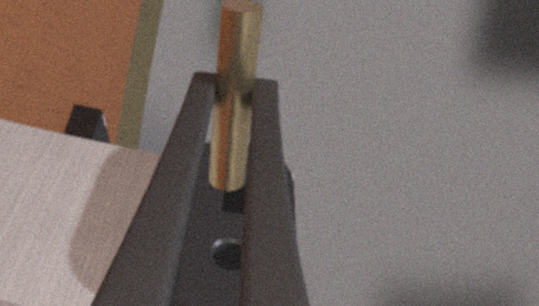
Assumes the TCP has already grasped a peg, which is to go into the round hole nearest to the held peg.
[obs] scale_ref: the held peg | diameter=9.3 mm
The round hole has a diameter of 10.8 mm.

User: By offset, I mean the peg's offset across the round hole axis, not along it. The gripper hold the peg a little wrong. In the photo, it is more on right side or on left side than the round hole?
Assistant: Left side
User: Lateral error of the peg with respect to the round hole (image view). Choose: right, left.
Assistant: Left
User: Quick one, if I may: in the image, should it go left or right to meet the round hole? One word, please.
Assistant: right
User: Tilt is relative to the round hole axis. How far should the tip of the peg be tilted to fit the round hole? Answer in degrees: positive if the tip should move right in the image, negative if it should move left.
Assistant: -3°
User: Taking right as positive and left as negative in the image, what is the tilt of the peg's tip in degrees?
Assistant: 3°
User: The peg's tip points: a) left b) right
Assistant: b
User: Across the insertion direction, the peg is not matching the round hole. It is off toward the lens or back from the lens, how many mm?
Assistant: Back from the lens, 2 mm.
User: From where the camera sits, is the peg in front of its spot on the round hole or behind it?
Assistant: behind
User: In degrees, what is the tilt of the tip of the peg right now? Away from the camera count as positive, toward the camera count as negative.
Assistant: -5°
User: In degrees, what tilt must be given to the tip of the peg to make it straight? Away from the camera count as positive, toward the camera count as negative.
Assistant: +5°
